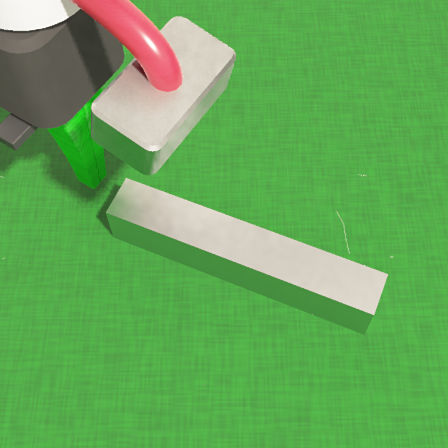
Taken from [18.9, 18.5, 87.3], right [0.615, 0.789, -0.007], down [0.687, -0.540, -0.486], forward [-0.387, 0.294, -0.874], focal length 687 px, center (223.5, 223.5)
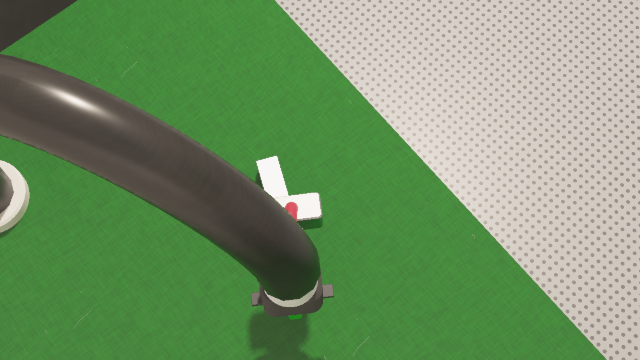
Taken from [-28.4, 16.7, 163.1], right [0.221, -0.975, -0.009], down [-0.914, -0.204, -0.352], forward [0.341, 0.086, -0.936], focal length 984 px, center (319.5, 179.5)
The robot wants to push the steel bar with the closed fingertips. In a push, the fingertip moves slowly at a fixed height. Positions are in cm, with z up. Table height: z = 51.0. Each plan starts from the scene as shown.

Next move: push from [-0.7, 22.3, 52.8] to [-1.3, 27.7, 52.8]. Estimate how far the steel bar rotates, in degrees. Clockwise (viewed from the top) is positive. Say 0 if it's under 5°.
19

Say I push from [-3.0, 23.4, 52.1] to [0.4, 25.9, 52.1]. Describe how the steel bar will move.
It slides along with almost no turn.

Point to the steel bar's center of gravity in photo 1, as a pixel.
[242, 254]
